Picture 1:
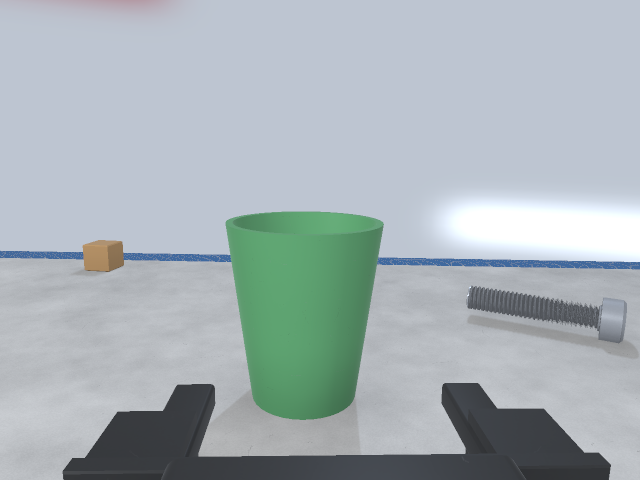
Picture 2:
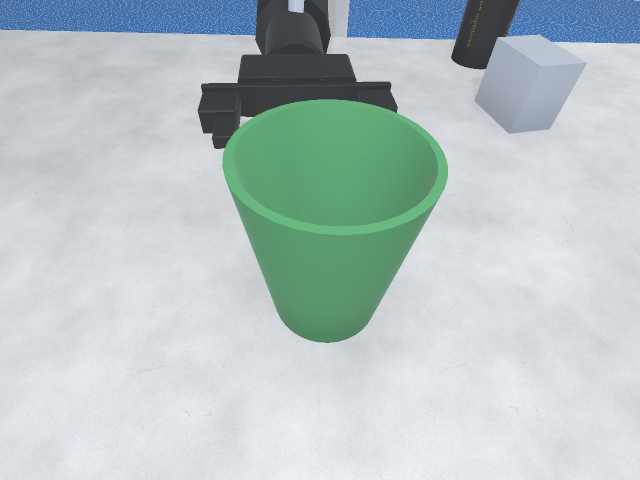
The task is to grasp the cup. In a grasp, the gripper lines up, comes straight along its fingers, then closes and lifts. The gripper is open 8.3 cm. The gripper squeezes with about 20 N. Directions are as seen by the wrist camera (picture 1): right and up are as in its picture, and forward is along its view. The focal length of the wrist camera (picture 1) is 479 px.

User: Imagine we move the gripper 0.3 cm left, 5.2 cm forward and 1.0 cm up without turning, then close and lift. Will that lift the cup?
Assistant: No

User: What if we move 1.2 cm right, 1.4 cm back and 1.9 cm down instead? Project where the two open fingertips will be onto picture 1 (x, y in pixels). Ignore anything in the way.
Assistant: (240, 464) and (486, 462)

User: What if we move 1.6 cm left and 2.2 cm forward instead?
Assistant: (188, 377) and (390, 376)

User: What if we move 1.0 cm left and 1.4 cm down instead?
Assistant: (186, 434) and (413, 432)

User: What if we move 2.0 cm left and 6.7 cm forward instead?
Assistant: (203, 352) and (367, 351)
